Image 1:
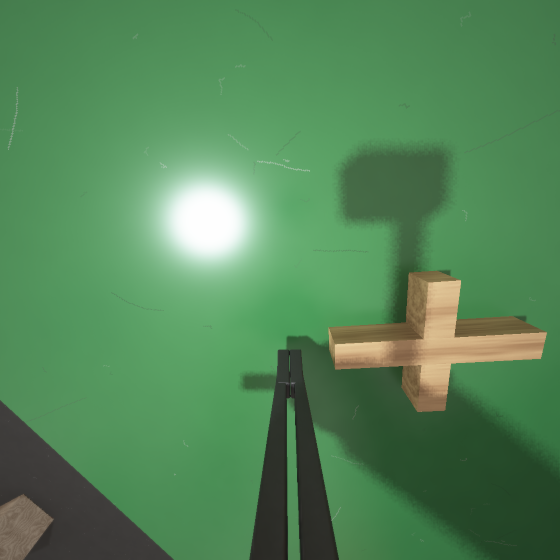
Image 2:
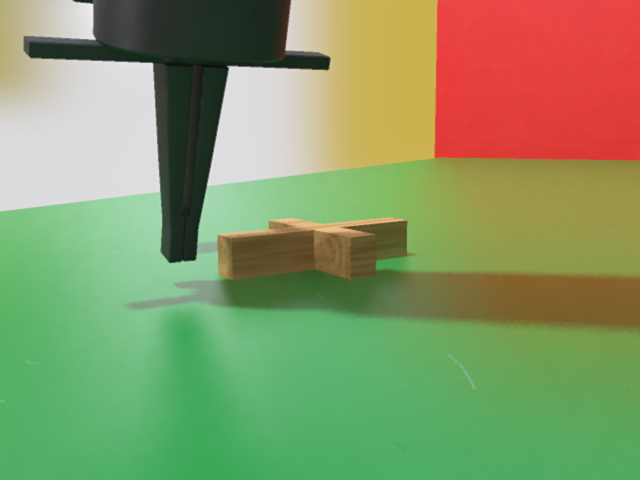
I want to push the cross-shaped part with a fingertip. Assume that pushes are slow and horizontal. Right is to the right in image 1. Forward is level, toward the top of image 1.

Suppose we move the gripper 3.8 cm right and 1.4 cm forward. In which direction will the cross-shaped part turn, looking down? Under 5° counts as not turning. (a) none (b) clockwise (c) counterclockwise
b

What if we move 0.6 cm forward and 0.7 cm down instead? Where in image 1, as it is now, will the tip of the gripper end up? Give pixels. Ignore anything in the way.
(289, 340)

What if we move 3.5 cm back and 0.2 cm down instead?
(288, 405)

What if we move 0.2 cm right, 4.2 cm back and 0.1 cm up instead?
(292, 419)

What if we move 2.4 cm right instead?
(333, 357)

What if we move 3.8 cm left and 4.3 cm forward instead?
(216, 282)
